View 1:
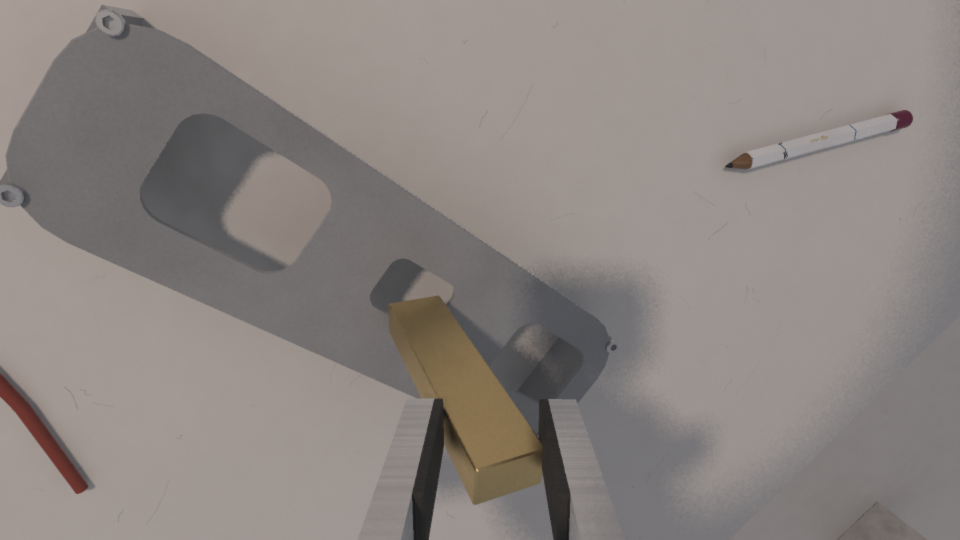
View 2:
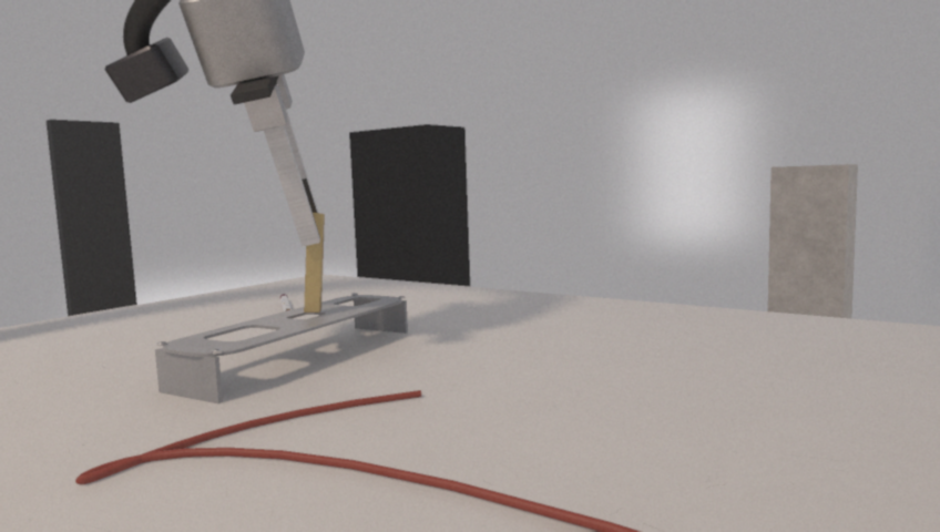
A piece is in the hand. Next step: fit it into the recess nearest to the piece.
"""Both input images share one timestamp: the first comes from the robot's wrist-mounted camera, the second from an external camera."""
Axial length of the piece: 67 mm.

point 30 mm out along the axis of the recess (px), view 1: [436, 343]

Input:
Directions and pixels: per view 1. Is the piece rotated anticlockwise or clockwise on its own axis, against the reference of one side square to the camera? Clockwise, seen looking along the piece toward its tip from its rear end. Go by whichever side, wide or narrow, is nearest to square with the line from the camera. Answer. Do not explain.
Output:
clockwise
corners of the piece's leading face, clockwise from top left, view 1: [389, 304], [438, 295], [437, 322], [390, 331]
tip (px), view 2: [312, 311]
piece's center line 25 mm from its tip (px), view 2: [314, 275]
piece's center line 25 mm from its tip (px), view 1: [441, 360]

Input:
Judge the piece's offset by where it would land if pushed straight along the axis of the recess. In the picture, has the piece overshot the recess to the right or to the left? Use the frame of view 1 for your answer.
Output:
It has overshot to the left.

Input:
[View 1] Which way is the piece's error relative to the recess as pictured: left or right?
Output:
Left

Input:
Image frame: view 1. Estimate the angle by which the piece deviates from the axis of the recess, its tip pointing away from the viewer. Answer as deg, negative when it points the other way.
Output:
-6
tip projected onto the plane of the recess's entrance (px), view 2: [313, 315]
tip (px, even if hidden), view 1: [414, 313]

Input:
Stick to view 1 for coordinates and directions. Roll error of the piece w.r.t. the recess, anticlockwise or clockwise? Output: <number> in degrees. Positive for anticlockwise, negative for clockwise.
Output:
+37

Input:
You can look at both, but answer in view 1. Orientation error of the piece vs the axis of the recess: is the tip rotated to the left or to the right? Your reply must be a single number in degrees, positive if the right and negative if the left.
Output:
-3

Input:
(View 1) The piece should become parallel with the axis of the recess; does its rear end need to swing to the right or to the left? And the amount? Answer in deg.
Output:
3 degrees left
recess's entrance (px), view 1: [413, 295]
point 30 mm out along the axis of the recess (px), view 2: [303, 272]
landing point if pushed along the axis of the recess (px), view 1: [412, 309]

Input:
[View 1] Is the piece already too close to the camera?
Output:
No

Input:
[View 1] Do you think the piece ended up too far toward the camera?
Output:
No
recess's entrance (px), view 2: [306, 315]

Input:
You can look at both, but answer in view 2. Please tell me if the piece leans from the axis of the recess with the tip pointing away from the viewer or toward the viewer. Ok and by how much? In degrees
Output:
5 degrees toward

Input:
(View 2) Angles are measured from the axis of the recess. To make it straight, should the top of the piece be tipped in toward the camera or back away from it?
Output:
It should be tipped 5 degrees in toward the camera.
